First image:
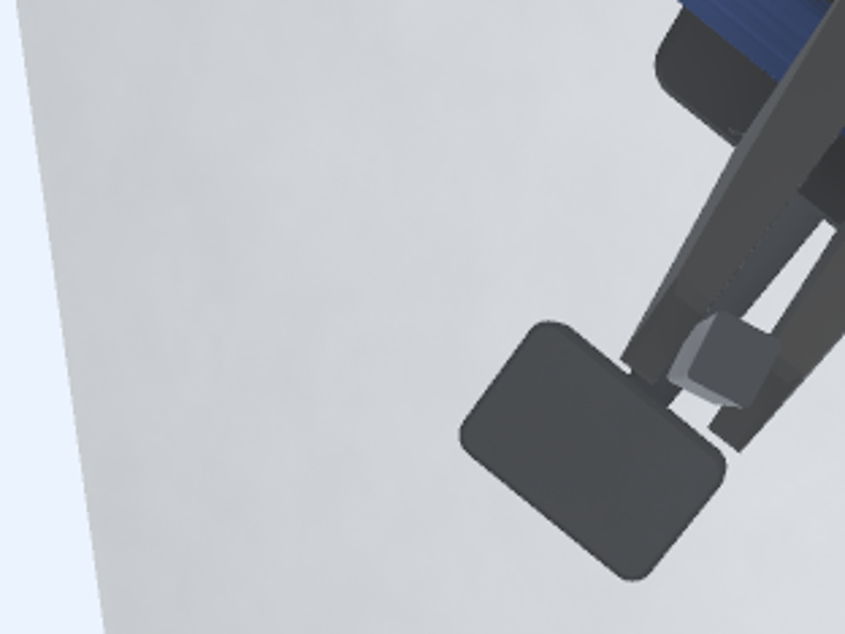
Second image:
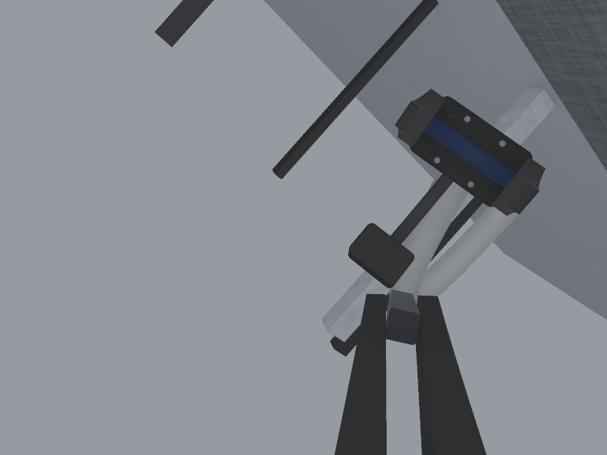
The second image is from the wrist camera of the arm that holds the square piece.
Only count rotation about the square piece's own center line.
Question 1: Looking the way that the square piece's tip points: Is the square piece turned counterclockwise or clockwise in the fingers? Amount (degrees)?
10° clockwise
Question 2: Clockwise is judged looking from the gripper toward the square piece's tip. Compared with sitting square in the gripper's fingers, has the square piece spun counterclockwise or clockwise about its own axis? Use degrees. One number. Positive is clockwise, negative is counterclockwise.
10
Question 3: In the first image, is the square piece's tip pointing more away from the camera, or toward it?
toward
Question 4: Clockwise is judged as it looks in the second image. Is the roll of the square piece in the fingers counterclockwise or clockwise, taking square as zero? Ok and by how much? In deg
10° clockwise
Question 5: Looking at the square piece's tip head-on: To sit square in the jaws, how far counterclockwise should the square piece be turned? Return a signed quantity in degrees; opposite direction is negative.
-10
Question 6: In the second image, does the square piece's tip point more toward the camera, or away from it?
away
